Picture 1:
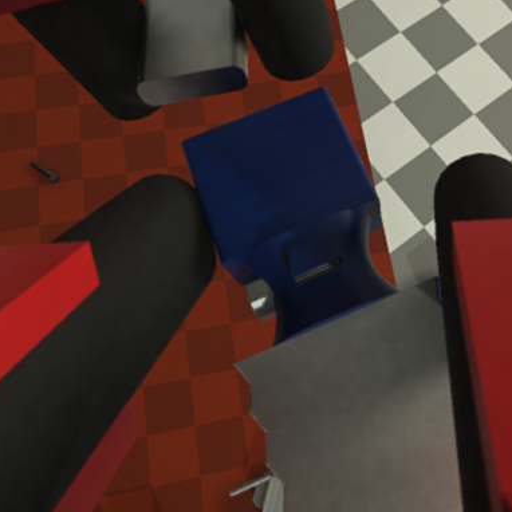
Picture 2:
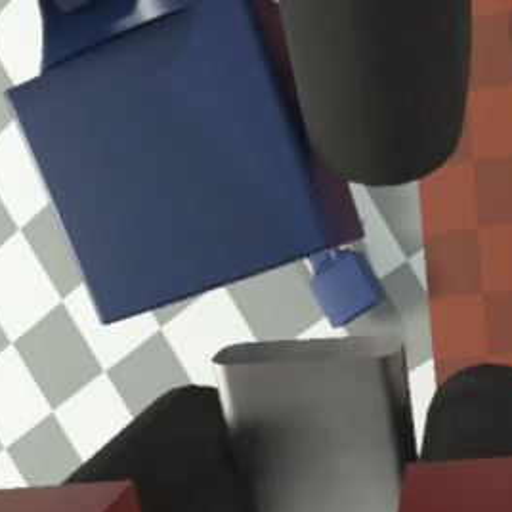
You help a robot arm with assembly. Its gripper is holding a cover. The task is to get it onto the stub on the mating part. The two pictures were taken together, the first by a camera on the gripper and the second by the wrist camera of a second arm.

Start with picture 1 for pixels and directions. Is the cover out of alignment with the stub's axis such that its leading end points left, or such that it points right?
left
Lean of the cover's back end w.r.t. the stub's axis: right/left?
right
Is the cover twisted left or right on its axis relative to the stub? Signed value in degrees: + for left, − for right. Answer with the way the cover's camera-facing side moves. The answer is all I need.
0
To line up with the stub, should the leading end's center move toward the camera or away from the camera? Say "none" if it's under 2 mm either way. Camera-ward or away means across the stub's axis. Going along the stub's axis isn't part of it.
toward
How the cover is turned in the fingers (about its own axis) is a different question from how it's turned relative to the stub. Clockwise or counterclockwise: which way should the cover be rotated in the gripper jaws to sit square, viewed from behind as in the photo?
Counterclockwise
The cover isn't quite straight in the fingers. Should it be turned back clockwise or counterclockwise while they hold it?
It should be turned back counterclockwise, 4 degrees.
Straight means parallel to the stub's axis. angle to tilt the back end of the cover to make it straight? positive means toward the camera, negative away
+7°
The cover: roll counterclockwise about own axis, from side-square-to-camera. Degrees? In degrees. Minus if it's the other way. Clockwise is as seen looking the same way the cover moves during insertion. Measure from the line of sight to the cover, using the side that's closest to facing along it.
1
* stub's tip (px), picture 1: (193,86)
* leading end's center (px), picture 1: (261,131)
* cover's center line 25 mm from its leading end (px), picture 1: (320,275)
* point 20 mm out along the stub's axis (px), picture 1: (189,197)
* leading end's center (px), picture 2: (237,281)
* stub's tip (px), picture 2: (307,349)
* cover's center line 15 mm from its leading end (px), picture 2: (174,112)
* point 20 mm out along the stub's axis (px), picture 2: (259,85)
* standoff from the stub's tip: 3.7 mm
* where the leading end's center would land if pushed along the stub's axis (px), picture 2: (246,320)
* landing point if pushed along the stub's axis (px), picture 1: (260,113)
